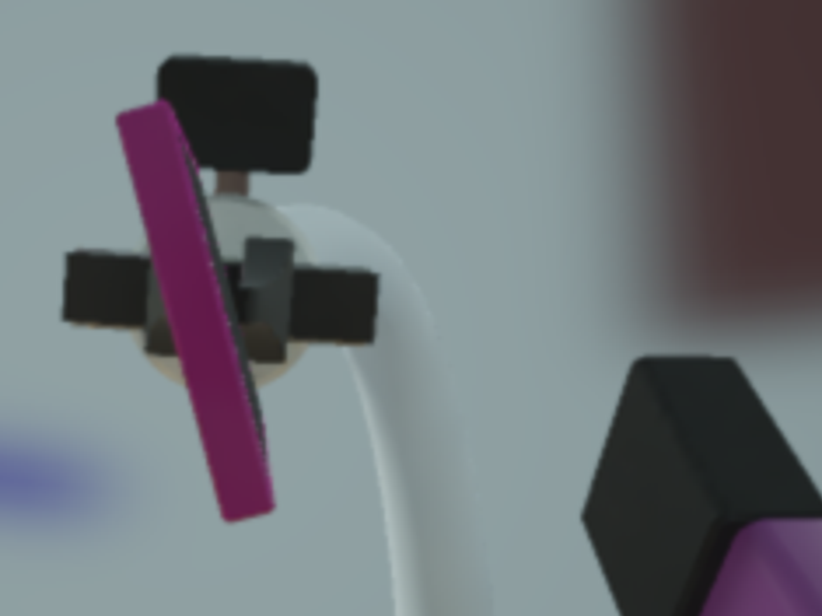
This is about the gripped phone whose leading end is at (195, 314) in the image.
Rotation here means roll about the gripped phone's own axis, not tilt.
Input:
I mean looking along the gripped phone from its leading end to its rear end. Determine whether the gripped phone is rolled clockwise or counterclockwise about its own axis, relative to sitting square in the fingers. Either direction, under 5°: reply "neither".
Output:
Counterclockwise
